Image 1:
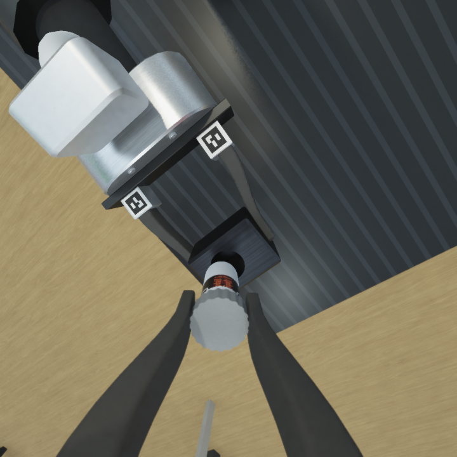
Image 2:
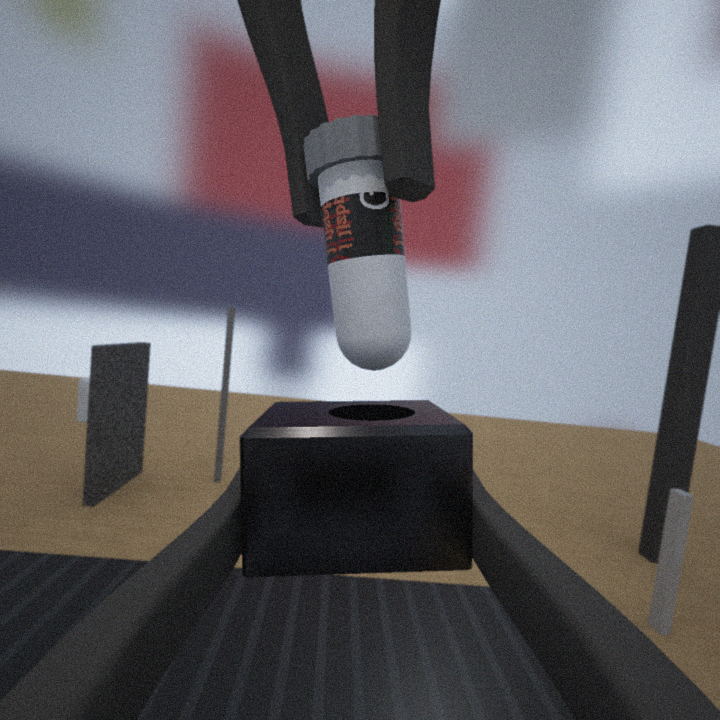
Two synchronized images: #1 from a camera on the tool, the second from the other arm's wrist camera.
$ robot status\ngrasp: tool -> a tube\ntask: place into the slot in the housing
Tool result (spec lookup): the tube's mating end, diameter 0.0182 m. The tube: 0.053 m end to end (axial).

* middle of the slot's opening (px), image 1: [227, 266]
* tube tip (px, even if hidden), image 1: [221, 271]
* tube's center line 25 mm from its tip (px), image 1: [220, 291]
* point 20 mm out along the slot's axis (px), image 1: [226, 283]
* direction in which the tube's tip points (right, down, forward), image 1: [0.00, -0.20, 0.98]
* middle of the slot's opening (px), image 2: [371, 411]
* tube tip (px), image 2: [377, 369]
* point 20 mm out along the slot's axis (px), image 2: [371, 333]
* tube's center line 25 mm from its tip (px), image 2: [366, 265]
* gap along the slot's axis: 11 mm
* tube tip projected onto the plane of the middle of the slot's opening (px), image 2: [377, 414]
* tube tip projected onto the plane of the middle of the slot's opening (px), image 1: [222, 262]

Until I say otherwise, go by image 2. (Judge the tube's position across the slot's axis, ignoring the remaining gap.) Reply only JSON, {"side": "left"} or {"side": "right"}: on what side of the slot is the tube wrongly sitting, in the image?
{"side": "right"}

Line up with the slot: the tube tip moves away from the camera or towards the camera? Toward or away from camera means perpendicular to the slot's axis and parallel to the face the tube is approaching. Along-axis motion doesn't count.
away

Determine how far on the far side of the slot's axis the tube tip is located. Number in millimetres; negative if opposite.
-4

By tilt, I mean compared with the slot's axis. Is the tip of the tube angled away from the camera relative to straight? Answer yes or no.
yes

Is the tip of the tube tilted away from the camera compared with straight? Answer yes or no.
yes

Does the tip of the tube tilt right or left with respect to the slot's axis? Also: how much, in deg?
5.6 degrees right

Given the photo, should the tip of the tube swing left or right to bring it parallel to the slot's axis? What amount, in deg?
5.6 degrees left
